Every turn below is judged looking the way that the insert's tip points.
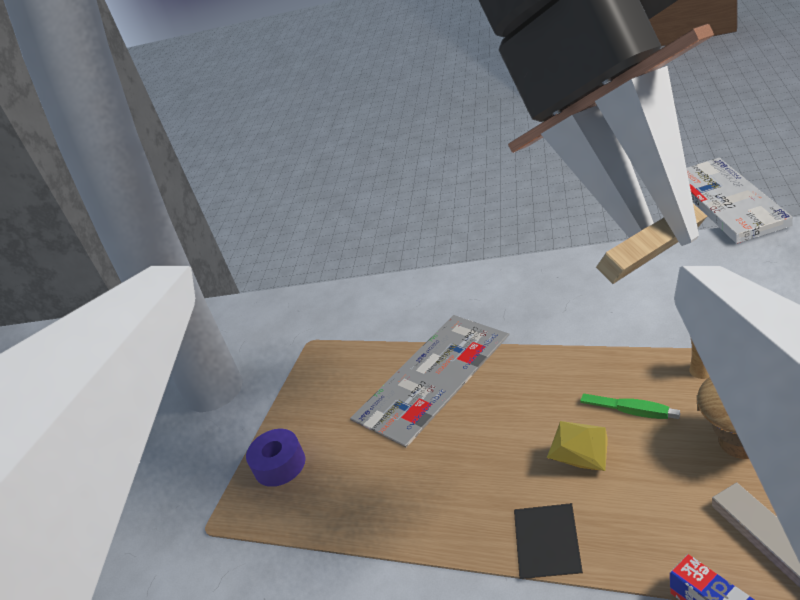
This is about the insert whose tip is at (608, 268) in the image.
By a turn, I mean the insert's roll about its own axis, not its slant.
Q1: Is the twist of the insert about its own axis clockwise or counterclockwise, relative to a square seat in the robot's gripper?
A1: Clockwise
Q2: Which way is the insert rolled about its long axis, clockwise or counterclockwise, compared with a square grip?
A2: Clockwise
